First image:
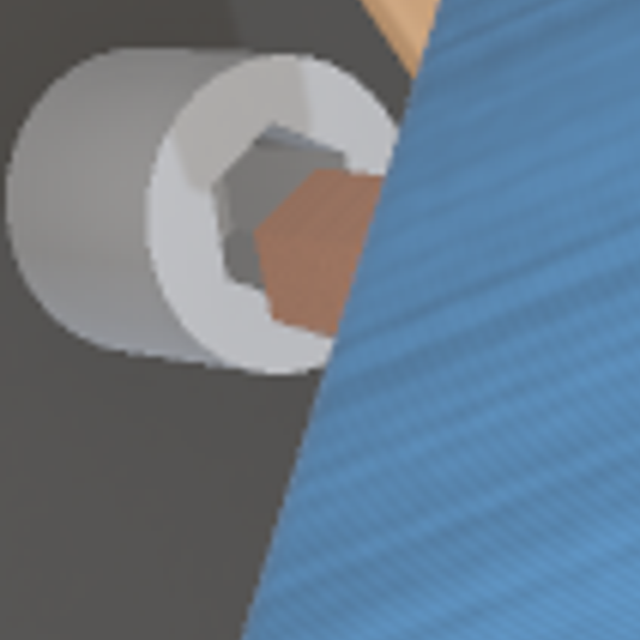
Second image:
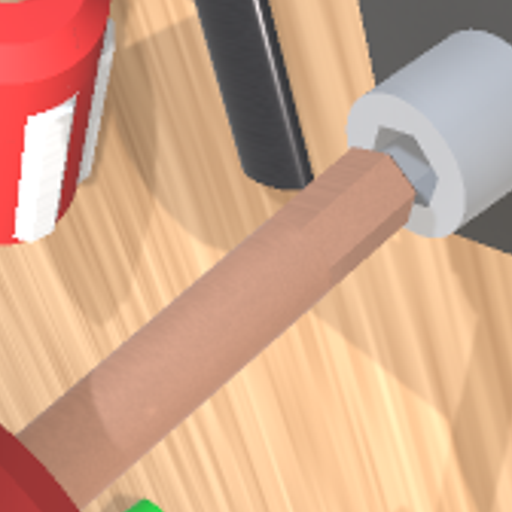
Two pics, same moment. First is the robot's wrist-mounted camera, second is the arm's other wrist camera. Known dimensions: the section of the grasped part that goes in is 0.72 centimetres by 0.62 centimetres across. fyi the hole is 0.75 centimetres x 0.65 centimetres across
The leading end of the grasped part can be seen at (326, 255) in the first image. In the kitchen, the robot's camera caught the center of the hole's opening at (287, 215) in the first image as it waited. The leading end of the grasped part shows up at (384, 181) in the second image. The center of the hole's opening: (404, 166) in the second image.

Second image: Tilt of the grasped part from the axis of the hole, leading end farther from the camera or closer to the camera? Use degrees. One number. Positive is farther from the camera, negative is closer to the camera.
+2

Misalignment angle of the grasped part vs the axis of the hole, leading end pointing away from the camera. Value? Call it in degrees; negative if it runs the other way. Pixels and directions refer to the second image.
+2

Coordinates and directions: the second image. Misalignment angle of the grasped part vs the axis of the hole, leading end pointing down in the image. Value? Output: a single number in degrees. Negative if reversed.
-5

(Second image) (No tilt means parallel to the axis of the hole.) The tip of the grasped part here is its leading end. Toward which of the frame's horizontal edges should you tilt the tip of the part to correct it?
Toward the bottom edge

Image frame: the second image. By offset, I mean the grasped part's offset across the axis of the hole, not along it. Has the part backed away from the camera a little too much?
No

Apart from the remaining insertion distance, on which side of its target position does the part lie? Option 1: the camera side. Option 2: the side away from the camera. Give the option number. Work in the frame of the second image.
1
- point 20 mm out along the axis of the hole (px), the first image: (629, 250)
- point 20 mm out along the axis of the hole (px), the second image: (208, 304)
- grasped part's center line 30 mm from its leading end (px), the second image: (105, 423)
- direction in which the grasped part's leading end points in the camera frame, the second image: [0.73, -0.64, 0.24]
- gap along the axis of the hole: 3.0 mm
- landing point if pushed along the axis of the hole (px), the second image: (412, 161)
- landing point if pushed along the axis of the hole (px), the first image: (280, 250)
